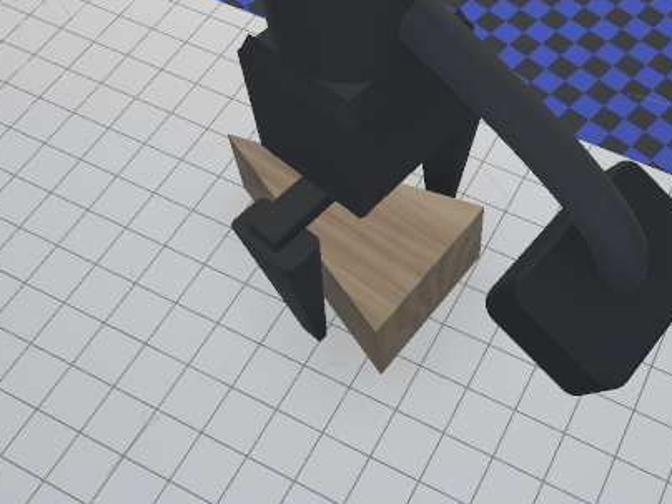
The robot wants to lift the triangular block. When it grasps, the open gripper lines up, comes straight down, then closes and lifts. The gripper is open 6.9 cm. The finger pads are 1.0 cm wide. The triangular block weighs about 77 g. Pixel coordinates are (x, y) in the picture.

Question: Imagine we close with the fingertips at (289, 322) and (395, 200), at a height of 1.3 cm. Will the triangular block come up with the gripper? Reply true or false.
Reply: true
